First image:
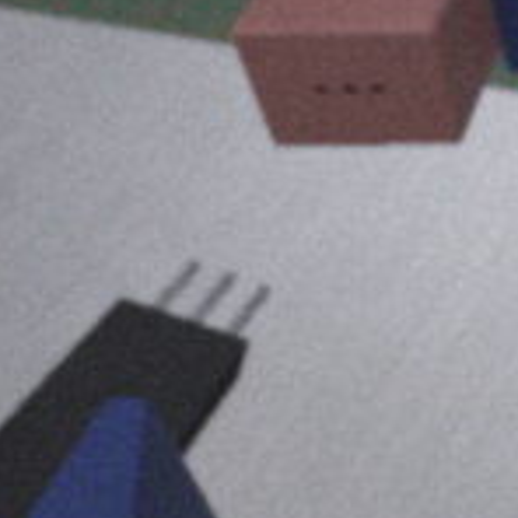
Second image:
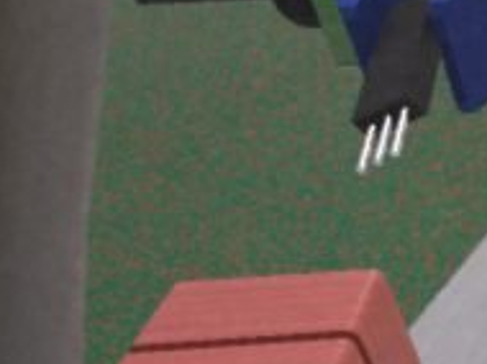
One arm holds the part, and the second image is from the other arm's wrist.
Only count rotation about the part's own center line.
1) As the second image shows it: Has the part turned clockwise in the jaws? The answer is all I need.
no

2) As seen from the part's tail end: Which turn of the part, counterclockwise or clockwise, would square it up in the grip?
counterclockwise
